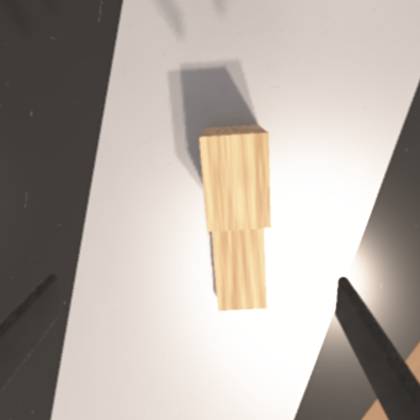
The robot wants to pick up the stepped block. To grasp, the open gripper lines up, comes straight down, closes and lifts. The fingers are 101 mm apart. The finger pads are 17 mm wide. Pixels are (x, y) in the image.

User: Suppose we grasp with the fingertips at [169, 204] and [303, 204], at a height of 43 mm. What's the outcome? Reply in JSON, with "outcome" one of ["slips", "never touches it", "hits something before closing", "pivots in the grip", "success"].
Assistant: {"outcome": "success"}
